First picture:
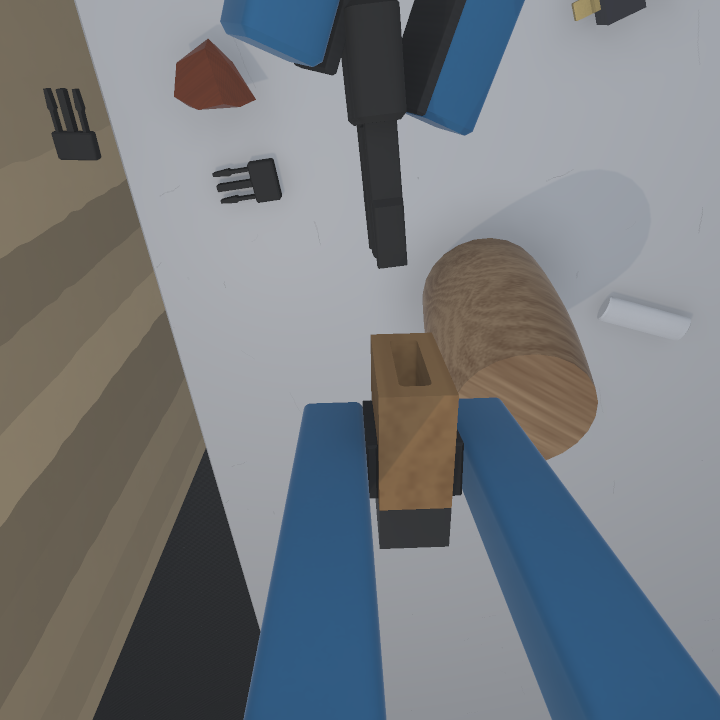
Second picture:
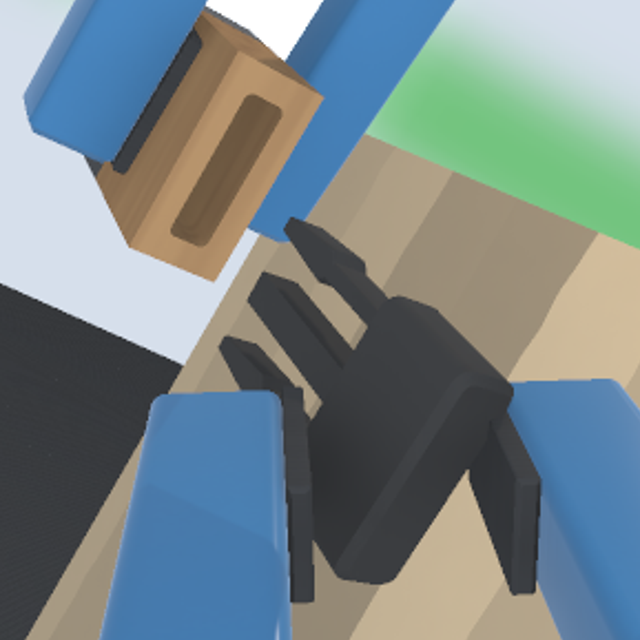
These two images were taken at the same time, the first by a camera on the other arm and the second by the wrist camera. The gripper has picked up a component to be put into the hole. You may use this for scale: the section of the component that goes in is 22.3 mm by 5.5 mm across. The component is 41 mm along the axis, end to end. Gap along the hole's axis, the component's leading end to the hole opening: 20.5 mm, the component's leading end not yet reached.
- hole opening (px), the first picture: (408, 360)
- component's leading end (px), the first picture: (386, 255)
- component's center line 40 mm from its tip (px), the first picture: (365, 24)
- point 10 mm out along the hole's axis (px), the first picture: (409, 315)
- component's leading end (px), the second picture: (270, 289)
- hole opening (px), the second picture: (226, 172)
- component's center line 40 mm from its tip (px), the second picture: (420, 480)
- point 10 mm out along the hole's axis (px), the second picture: (246, 200)
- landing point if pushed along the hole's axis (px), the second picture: (226, 224)
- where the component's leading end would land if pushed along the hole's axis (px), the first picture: (386, 348)
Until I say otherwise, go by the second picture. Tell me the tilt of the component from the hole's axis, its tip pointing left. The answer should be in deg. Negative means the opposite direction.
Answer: 4
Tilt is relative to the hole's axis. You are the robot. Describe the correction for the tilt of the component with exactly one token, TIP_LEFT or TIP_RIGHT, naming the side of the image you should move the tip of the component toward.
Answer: TIP_RIGHT
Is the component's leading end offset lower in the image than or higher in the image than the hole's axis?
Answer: lower
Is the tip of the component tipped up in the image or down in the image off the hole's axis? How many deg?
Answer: up, 3°
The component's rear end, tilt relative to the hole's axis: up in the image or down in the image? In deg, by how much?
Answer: down, 3°
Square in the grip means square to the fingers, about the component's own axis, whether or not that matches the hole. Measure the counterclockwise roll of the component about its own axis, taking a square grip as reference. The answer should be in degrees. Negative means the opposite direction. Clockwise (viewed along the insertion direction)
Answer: -32
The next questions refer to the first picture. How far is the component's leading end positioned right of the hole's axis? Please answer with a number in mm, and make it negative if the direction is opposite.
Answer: -5
